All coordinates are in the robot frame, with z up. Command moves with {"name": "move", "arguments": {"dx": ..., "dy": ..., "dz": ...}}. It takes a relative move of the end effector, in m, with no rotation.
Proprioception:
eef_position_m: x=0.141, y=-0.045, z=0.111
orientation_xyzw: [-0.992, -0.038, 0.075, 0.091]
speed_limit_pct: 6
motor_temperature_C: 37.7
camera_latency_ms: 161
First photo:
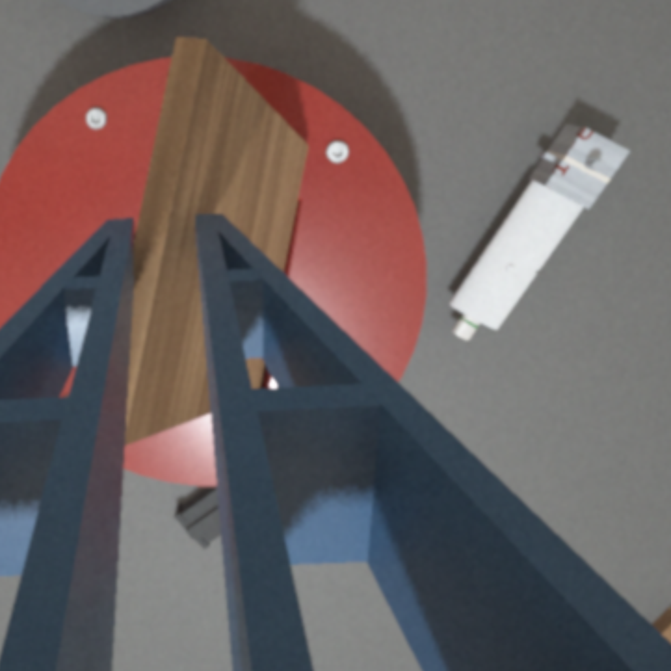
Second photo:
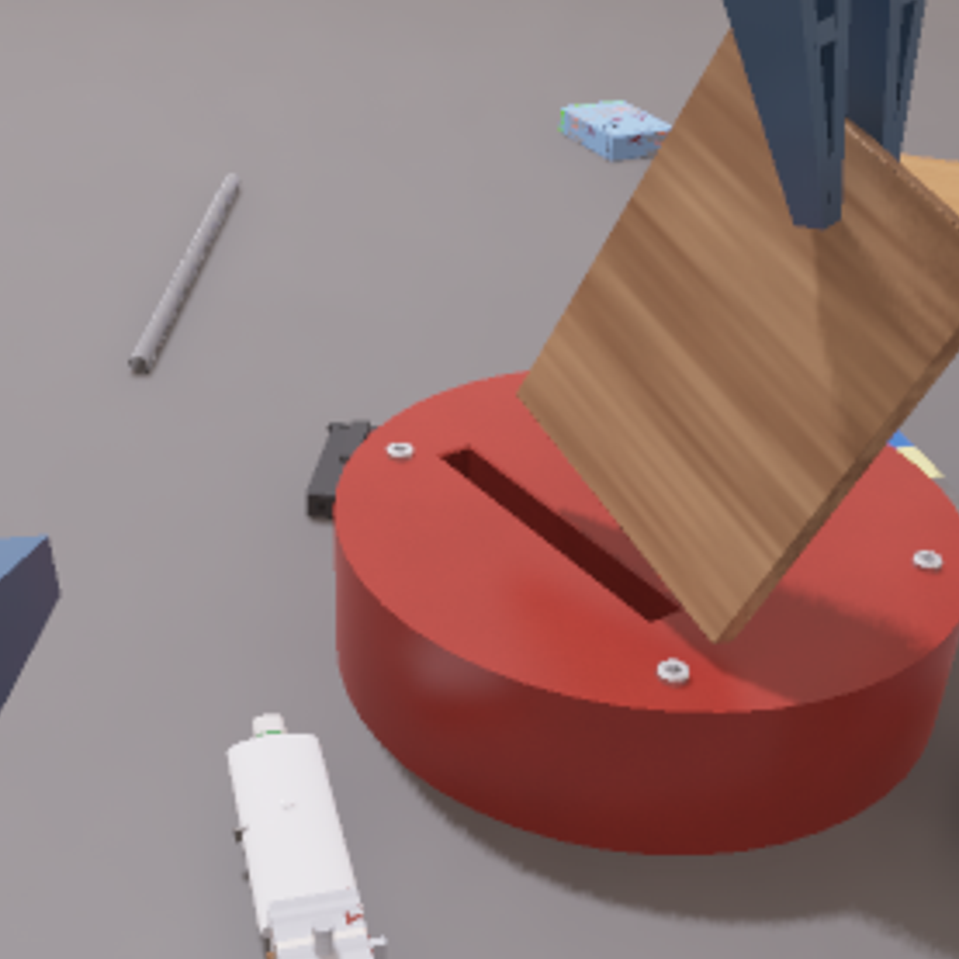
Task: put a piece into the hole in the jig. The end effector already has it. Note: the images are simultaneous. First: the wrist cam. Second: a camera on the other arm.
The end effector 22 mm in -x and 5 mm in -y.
{"name": "move", "arguments": {"dx": -0.022, "dy": -0.005, "dz": 0.000}}
